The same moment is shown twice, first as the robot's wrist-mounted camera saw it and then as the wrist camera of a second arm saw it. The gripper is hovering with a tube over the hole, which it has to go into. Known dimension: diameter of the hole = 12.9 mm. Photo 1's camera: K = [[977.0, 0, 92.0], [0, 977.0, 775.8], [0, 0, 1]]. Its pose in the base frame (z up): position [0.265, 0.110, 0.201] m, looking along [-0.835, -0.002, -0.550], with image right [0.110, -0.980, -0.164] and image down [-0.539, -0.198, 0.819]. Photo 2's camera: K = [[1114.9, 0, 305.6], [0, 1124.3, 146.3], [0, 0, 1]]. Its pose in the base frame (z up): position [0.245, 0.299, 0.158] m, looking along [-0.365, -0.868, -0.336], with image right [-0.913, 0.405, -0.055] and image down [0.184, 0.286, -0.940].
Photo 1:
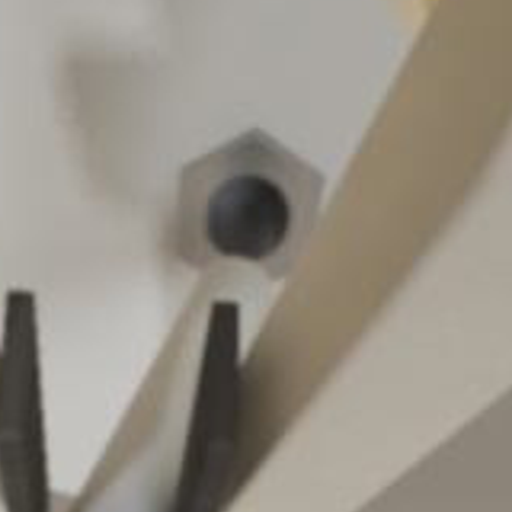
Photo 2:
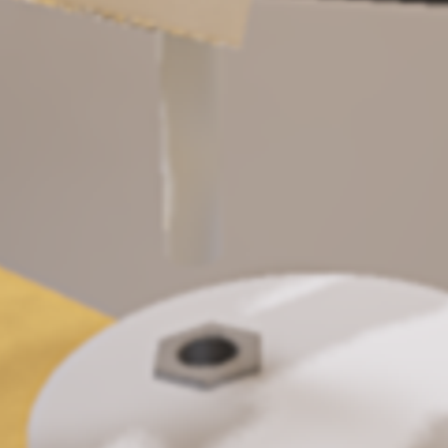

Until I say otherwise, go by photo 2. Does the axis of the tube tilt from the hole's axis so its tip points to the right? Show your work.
Tip at (194, 250)
30 mm back along its center line: (191, 115)
If it were straight, that would be at (180, 105)
The difference has a component of 10.5 px to the right
At about 5.36 px/mm, that's 10.5 / 5.36 = 2.0 mm
Its rear end leans asin(2.0 / 30) = 4° that way, so its tip points to the left
So: no

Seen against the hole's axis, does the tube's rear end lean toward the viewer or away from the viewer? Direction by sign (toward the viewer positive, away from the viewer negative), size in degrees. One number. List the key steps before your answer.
If it were straight, the tube would be seen about 66° from end-on
It's seen about 56° from end-on
Its rear end leans 66 - 56 = 10° toward the viewer, so its tip points away from the viewer
So: 10

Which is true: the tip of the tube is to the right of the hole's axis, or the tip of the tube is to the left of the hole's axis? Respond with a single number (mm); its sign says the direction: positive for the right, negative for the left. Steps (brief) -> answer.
Tip at (194, 250), hole at (207, 350)
Gap along the axis ≈ 22.6 mm
Pushed straight in, it lands at (204, 351)
Its miss has a component of 3.7 px to the left
Scale that way ≈ 4.89 px/mm
Offset = 3.7 / 4.89 = 0.8 mm
So: -0.8

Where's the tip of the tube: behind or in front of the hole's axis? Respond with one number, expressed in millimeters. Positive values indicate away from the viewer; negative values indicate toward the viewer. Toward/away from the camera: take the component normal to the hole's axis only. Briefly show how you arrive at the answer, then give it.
Photo 2: tip at (194, 250), hole at (207, 350)
Photo 1: tip at (234, 296), hole at (246, 222)
Let g be the gap along the axis, d the offset away from photo 2's camera, and s the offset to the right in photo 2
s ≈ -0.8 mm
In photo 2 it looks 19.5 mm out along the axis: 0.87 g + 0.49 d = 19.5
In photo 1 it looks -0.1 mm across the axis (right is positive): 0.93 d - 0.36 s = -0.1
Solving: g = 22.6 mm, d = -0.4 mm
So: -0.4

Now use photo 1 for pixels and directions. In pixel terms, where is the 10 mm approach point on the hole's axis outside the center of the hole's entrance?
(241, 256)

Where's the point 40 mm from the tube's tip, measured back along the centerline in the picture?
(146, 469)

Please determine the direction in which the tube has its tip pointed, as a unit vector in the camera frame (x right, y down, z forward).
[0.34, -0.78, 0.53]

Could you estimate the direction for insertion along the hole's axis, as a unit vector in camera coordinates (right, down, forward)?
[0.16, -0.82, 0.55]

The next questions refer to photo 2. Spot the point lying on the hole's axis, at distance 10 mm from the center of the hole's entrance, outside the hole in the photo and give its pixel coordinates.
(203, 306)

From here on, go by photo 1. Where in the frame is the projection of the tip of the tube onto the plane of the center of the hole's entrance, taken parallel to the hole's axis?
(247, 216)

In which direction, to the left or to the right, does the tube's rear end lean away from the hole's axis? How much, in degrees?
left, 11°

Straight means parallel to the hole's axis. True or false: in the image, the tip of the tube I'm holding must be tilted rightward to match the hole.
False

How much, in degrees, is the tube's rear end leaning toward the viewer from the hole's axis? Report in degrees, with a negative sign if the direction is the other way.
0

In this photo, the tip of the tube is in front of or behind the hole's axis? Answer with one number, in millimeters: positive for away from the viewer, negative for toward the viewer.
-0.8

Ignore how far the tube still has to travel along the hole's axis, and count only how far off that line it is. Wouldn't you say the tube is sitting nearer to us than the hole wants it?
Yes
